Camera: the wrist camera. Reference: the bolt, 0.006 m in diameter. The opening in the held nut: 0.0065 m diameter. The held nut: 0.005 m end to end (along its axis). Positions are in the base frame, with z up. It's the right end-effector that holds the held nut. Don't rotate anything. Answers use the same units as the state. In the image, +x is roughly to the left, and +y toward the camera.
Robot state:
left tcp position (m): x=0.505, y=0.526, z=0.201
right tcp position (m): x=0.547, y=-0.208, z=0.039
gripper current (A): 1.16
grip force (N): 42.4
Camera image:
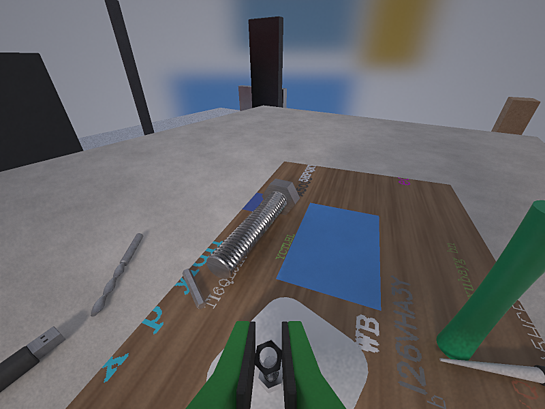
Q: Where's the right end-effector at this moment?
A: x=0.547, y=-0.208, z=0.039
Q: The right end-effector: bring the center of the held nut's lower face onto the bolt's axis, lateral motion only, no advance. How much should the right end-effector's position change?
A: x=-0.001, y=0.000, z=0.000
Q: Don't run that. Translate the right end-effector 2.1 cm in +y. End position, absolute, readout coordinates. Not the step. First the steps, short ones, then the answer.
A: Now at x=0.547, y=-0.208, z=0.039
Move by x=0.000, y=0.021, z=0.000
x: 0.547 + 0.000 = 0.547
y: -0.208 + 0.021 = -0.187
z: 0.039 + 0.000 = 0.039
=> x=0.547, y=-0.187, z=0.039
